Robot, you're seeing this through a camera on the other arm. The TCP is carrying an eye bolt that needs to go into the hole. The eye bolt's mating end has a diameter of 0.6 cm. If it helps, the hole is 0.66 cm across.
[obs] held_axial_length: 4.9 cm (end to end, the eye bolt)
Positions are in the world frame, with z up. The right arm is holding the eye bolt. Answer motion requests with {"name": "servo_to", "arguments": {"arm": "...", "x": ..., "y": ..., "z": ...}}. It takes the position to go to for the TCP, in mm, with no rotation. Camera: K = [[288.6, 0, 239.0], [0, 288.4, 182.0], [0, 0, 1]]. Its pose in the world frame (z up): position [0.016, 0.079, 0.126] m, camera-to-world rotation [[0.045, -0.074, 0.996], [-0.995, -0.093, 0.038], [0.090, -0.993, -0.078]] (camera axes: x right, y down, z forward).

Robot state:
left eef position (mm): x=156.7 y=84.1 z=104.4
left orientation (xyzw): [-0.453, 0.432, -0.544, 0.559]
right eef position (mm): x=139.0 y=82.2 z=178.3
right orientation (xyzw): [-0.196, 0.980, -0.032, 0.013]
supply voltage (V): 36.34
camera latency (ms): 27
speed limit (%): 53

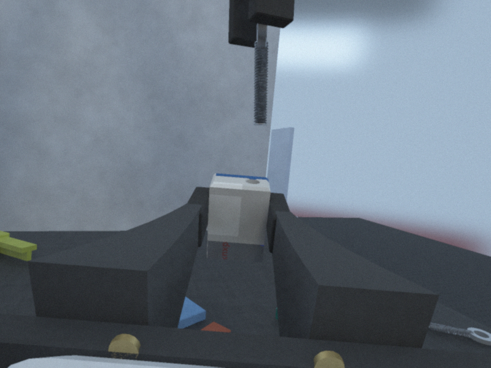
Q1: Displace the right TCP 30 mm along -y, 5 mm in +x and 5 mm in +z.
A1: {"name": "servo_to", "arguments": {"arm": "right", "x": 144.0, "y": 52.2, "z": 183.3}}
